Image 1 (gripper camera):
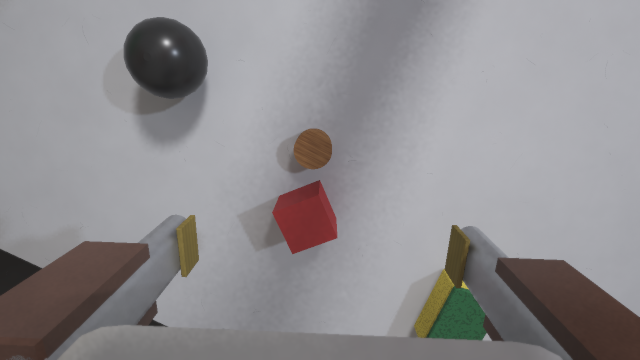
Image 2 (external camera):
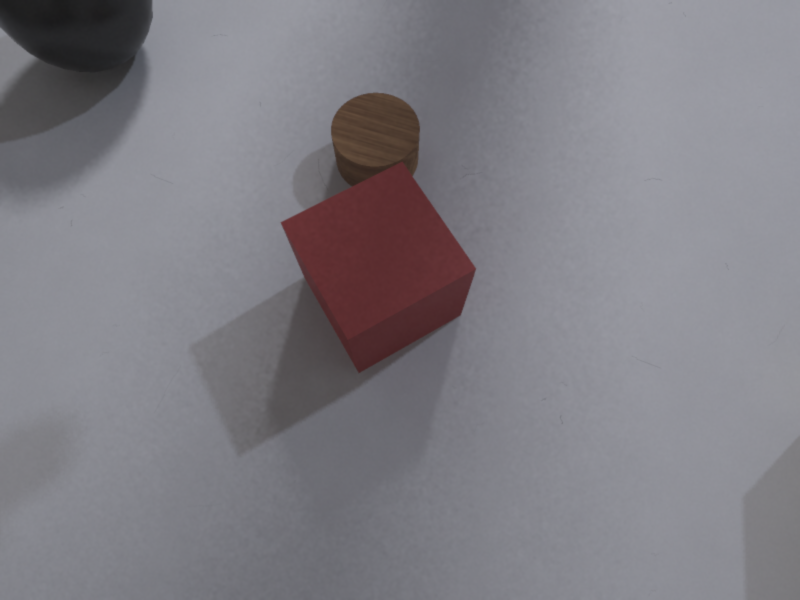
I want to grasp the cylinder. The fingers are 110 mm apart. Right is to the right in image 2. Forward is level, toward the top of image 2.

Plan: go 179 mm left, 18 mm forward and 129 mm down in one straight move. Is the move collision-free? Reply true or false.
true
